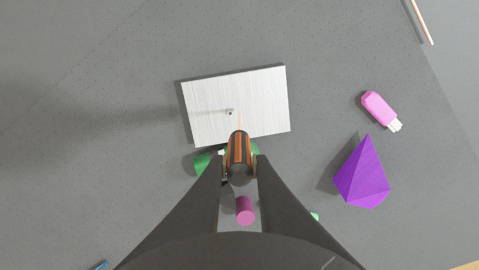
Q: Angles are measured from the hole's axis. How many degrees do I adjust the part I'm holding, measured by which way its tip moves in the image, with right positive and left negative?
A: -5°
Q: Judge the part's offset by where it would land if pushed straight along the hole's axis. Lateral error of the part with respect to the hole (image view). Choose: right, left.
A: Right
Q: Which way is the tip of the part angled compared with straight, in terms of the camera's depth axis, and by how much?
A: Away from the camera, 5°
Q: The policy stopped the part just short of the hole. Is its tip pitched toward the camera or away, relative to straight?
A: Its tip is pitched away from the camera.
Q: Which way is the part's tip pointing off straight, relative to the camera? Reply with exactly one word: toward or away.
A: away
